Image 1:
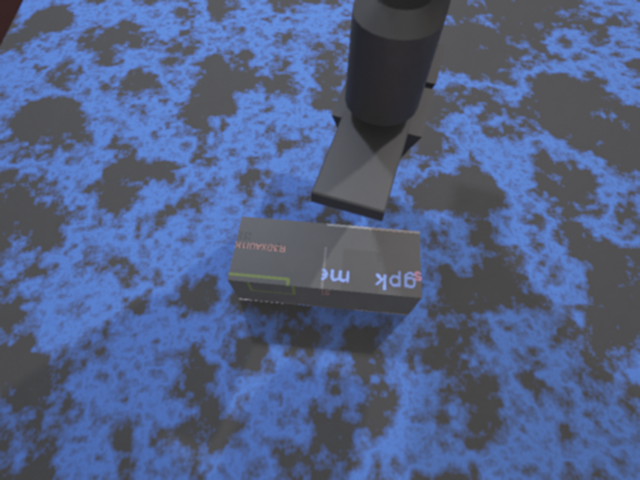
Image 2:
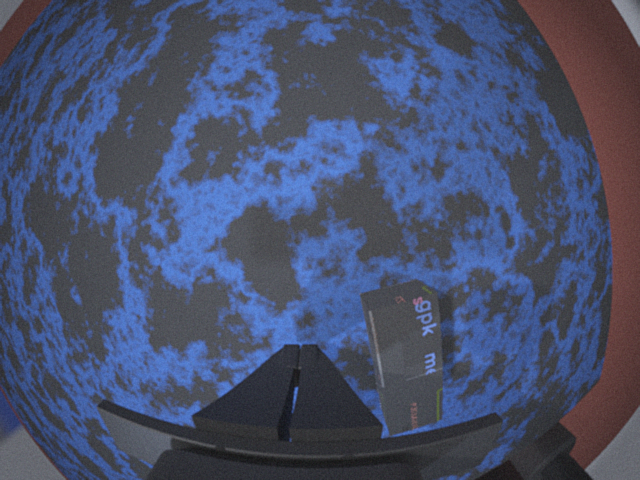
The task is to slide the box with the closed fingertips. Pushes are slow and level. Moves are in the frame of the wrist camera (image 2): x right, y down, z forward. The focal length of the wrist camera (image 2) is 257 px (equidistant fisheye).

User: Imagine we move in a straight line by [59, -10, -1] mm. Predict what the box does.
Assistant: It slides, and turns clockwise by about 40° (seen from above).

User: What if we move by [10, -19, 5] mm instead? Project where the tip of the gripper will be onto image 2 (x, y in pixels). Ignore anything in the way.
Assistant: [320, 318]

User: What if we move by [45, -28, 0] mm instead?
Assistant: [387, 301]

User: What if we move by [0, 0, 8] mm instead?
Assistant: [302, 348]
